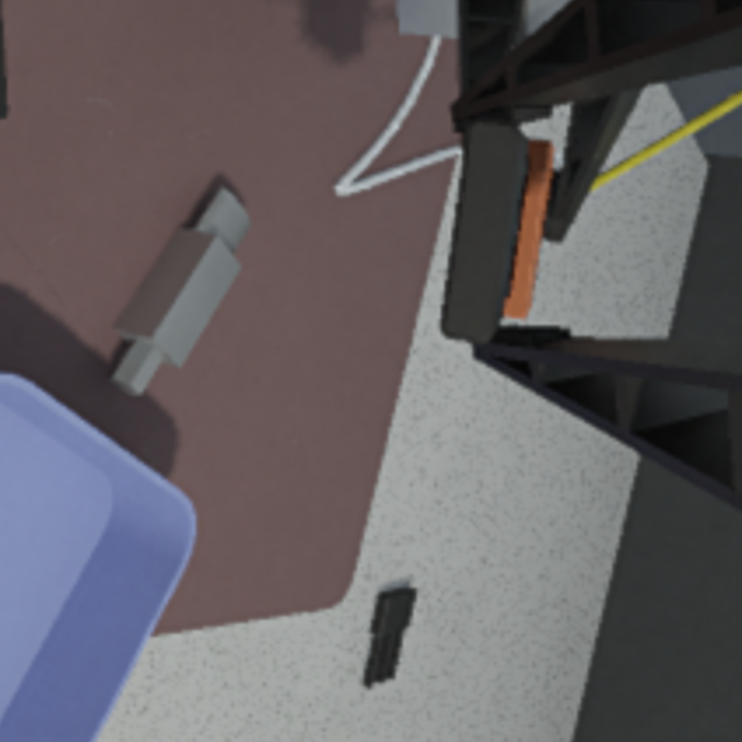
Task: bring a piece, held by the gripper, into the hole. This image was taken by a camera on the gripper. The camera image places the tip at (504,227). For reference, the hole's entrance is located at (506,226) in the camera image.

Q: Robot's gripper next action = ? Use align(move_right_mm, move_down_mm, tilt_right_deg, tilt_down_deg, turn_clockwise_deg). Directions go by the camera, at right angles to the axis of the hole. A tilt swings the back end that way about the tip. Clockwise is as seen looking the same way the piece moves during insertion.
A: align(-0.3, 0.0, 0, 0, 0)
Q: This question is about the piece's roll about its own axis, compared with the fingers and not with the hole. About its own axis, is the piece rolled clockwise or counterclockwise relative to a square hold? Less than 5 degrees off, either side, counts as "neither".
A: Clockwise
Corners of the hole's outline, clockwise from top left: (502,151), (531,155), (510,301), (481,296)
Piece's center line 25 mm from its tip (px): (494,229)
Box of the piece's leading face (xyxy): [481, 158, 527, 296]
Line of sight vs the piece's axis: 4 degrees
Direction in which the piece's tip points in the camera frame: [0.21, -0.09, 0.97]
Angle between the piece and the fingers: 42 degrees
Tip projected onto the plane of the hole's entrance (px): (507,226)
